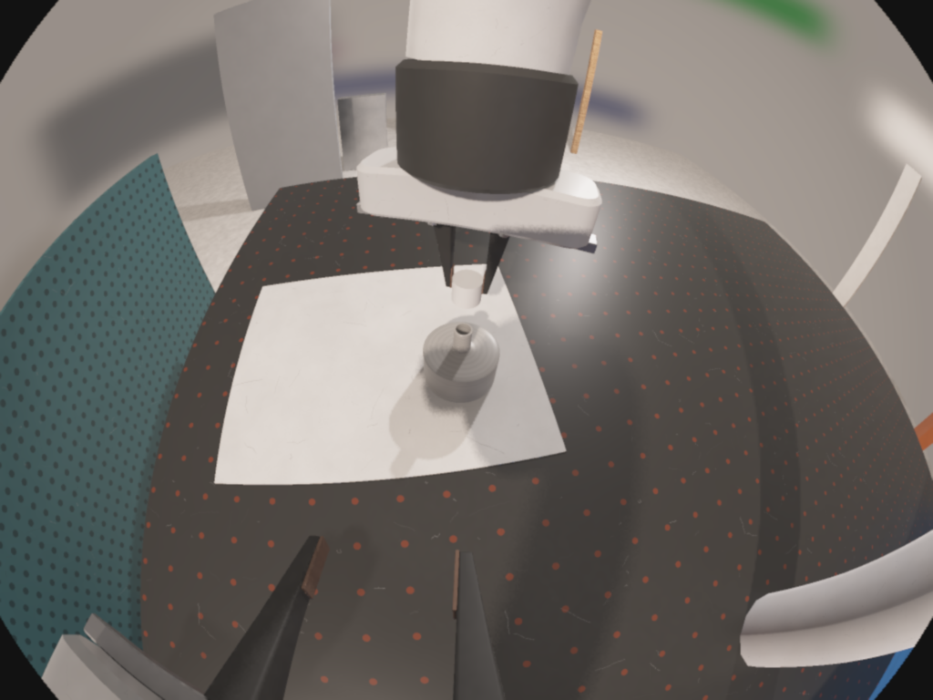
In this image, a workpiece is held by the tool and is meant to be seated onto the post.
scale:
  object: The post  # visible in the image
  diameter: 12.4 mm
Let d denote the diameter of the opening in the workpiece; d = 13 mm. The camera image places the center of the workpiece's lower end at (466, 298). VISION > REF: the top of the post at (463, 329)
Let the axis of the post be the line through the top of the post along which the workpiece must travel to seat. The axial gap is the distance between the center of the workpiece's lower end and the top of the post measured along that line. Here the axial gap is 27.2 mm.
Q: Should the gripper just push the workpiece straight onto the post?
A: Yes. It's lined up and straight, so guide it straight on.
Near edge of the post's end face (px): (462, 336)
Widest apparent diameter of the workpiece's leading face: 29 px
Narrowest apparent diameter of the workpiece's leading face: 20 px
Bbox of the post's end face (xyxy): [454, 322, 472, 336]
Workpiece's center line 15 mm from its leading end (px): (467, 279)
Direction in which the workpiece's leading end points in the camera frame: [-0.07, 0.62, 0.78]
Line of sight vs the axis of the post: 42.7°
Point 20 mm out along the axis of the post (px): (465, 307)
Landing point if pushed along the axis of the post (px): (463, 329)
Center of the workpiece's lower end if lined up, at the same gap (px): (466, 298)
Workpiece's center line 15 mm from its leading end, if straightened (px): (467, 279)
